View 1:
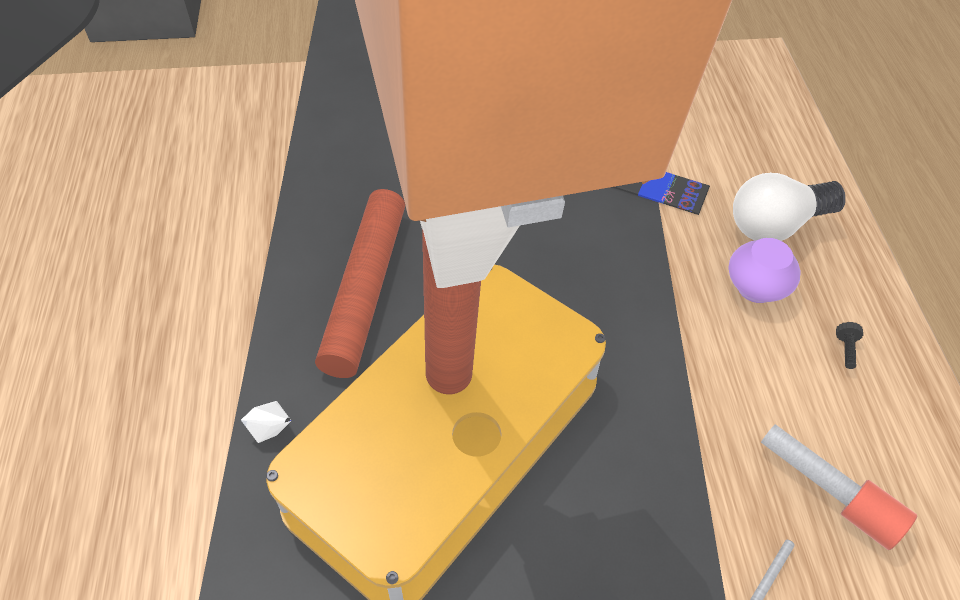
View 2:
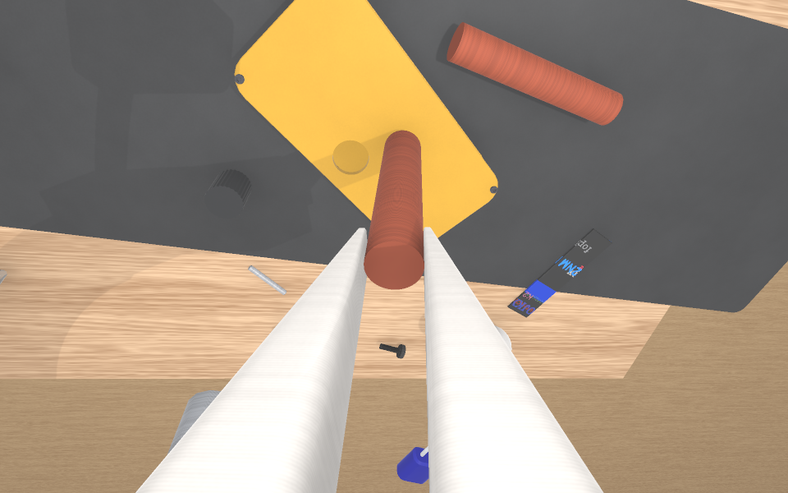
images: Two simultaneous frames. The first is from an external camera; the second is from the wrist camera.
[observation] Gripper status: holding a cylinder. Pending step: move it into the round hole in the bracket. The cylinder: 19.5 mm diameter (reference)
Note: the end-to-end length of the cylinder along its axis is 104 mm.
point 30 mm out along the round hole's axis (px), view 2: (350, 181)
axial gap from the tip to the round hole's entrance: 4 mm
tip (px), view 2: (402, 148)
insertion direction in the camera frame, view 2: [-0.08, -0.56, 0.82]

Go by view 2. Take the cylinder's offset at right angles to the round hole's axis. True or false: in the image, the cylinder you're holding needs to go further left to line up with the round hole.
True

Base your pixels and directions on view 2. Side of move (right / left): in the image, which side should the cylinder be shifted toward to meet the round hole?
Left
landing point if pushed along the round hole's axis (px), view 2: (401, 145)

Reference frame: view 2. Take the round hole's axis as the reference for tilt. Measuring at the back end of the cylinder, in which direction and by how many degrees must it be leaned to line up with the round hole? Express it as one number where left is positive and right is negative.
-7°

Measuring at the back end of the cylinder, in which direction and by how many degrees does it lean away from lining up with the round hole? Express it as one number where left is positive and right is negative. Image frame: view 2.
+7°
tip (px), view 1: (448, 372)
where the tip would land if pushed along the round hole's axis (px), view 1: (449, 377)
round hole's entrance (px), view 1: (476, 434)
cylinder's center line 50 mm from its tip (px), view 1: (451, 315)
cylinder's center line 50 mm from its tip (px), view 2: (399, 190)
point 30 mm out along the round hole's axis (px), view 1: (477, 396)

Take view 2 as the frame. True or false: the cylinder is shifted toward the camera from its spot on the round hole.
True

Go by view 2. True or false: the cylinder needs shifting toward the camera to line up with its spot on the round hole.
False
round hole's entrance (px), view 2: (350, 157)

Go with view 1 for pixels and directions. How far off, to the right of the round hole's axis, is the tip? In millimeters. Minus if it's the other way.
-11

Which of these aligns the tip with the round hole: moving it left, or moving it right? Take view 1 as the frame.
right

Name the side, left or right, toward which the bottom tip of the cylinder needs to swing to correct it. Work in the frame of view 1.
right

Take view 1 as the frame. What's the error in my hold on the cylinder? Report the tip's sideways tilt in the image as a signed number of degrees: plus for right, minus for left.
-2°

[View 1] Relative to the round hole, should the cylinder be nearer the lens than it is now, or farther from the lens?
Nearer

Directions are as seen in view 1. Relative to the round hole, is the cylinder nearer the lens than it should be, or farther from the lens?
Farther
